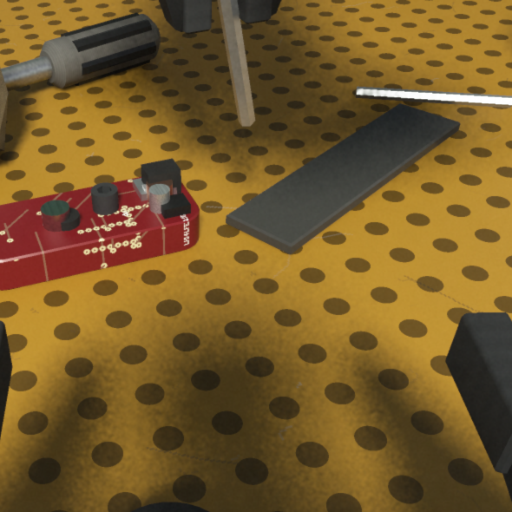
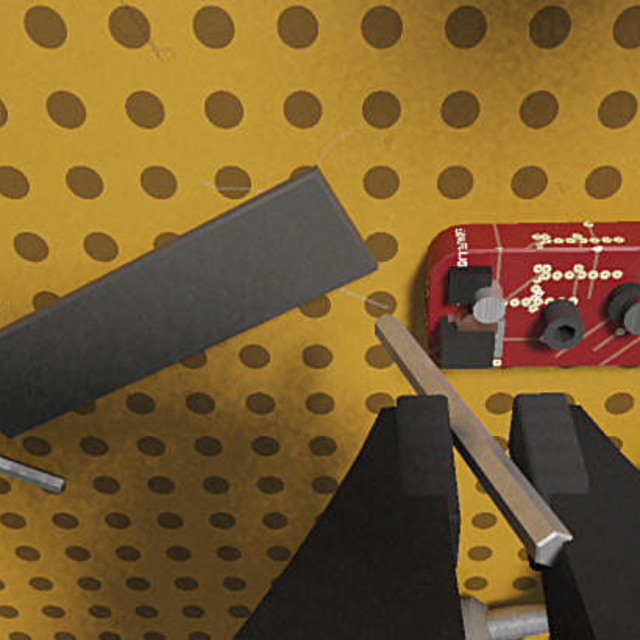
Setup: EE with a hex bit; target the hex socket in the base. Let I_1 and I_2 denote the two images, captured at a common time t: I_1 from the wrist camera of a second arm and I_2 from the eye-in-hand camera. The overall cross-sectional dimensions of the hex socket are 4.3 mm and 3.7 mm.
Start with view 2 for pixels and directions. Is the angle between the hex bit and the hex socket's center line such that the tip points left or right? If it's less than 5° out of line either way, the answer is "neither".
Left
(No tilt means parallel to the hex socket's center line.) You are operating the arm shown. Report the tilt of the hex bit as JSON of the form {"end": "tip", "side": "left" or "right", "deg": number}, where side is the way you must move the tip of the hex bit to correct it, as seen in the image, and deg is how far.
{"end": "tip", "side": "right", "deg": 18}
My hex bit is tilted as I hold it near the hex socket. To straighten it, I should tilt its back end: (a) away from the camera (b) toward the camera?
a
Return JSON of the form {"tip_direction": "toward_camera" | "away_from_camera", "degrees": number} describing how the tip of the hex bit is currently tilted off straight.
{"tip_direction": "away_from_camera", "degrees": 9}
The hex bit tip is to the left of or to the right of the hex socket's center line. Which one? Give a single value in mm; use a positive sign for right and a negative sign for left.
-28
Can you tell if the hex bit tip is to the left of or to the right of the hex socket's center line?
Left
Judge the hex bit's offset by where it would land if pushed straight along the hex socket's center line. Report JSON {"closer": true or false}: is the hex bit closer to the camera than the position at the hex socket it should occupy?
{"closer": true}
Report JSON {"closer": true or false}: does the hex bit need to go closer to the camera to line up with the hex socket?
{"closer": false}
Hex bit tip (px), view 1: (247,121)
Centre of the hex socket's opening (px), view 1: (104,189)
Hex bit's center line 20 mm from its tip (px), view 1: (236,54)
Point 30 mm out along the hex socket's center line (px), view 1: (95,83)
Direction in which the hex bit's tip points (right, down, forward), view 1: [0.24, 0.51, 0.82]
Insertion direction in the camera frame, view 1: [0.04, 0.75, 0.66]
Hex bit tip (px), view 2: (385,325)
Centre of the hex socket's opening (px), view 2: (564,333)
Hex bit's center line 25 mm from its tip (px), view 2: (445,405)
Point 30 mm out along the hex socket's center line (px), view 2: (599,451)
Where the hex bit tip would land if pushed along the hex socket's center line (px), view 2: (384,245)
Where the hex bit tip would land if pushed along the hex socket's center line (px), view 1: (242,201)
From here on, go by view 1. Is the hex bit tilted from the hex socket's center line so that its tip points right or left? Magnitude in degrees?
Right, 11°
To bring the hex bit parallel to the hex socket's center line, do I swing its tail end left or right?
Right
